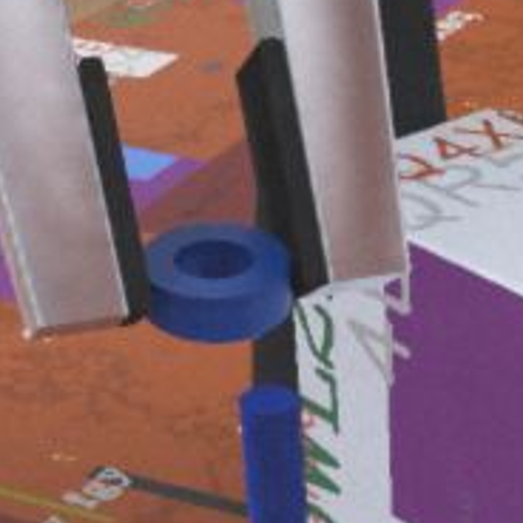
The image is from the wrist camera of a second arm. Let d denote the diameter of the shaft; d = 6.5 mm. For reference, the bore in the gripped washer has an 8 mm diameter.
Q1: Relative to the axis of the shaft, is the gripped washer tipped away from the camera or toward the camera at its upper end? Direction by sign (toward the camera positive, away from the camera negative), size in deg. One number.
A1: 4

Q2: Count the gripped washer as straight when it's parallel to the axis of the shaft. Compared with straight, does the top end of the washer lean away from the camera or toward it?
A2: toward
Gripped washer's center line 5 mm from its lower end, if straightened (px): (212, 260)
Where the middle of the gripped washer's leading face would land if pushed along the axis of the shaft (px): (227, 409)
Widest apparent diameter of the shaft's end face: 60 px
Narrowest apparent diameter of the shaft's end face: 30 px
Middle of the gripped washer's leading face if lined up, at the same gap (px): (259, 296)

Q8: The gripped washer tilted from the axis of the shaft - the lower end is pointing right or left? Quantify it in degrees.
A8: Left, 2°

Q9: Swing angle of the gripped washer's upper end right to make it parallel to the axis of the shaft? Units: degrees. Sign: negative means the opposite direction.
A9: -2
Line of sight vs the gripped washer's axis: 59°

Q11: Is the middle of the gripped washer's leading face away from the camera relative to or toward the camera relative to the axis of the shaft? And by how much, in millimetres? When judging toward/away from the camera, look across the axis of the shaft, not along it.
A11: Toward, 1.5 mm

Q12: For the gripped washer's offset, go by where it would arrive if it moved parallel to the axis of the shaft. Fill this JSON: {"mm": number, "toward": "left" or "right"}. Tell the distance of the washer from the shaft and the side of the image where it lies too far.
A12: {"mm": 4.5, "toward": "left"}
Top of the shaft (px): (268, 399)
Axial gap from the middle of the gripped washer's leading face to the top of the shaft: 12.2 mm
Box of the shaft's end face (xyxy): [238, 384, 298, 415]
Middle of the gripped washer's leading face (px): (216, 305)
